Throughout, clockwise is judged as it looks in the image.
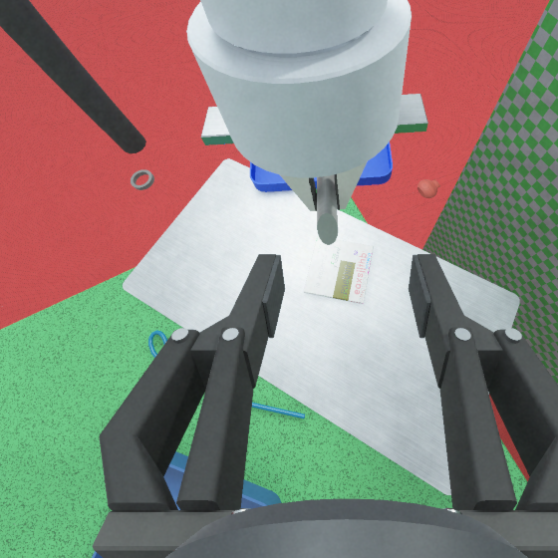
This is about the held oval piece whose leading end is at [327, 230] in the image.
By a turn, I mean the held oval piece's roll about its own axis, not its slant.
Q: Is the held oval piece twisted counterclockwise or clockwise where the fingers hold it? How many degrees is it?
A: Clockwise, 2°
